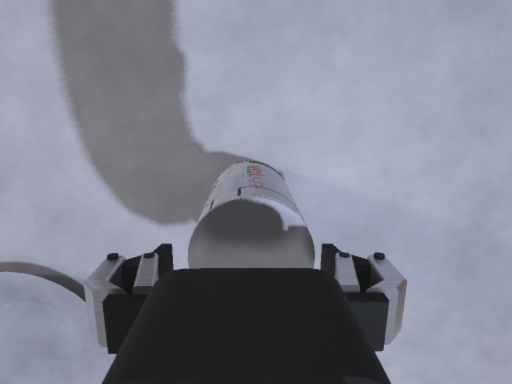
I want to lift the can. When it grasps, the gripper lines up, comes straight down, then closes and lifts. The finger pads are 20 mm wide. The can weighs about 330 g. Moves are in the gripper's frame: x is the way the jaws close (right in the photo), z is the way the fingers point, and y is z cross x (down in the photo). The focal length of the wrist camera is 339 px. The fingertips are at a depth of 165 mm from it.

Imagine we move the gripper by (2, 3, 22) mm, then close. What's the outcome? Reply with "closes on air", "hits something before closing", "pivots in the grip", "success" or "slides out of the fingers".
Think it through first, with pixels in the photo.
Open fingertips: (185, 249) and (315, 249)
Their height above the table: 110 mm
Way in: clear.
The fingers overlap it by 12 mm from their tips.
Width at the pads: 65 mm
Once gripped, the pads press on it head-on.
Weight: about 330 g
Center of mass: (250, 220), 1 mm horizontally from the middle of where it's gripped
The pads can hold that.
Answer: success

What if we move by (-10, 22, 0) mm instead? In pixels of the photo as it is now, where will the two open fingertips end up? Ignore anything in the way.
(156, 303) and (299, 302)

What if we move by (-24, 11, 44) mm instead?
(150, 248) and (267, 247)

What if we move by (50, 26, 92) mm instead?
(264, 240) and (357, 240)

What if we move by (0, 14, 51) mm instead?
(191, 246) and (302, 246)

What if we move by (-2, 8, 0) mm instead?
(170, 276) and (316, 276)

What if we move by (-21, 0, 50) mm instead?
(156, 227) and (271, 226)

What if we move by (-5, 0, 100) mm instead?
(194, 204) and (287, 204)

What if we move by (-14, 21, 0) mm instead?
(146, 301) and (290, 300)
